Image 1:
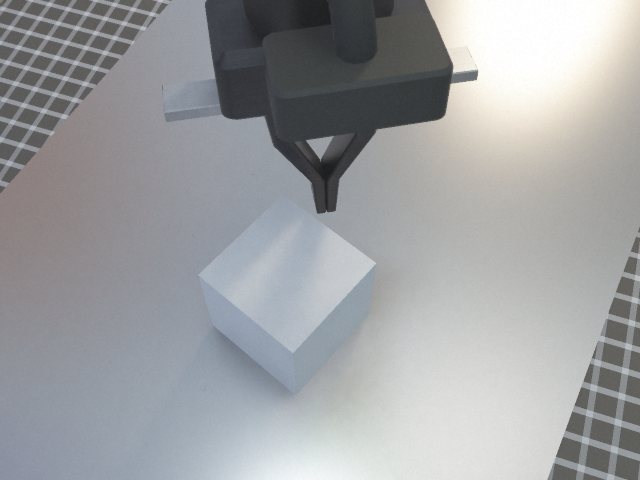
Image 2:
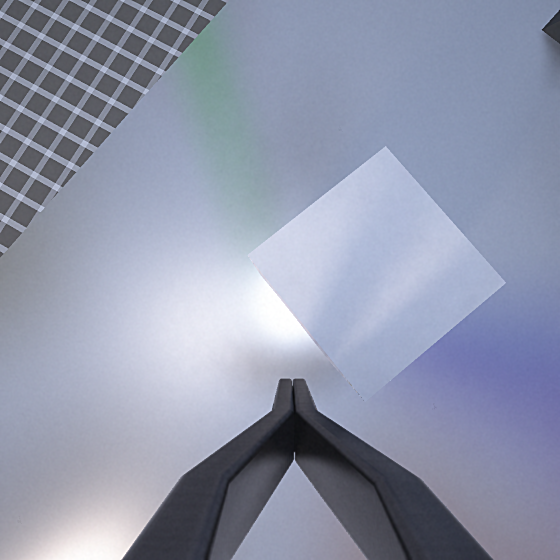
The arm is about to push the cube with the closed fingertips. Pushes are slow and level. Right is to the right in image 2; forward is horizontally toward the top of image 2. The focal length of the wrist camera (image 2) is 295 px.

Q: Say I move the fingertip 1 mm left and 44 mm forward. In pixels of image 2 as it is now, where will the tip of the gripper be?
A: (289, 280)

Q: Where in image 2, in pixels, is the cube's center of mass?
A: (353, 278)

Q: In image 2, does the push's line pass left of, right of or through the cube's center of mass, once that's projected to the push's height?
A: Left of it

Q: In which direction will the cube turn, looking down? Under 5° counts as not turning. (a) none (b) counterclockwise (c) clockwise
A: c

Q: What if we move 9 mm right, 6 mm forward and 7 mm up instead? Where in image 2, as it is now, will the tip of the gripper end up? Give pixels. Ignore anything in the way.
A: (320, 389)

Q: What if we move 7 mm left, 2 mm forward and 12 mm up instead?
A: (270, 407)

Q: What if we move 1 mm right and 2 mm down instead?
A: (293, 398)

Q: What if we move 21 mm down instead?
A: (290, 385)
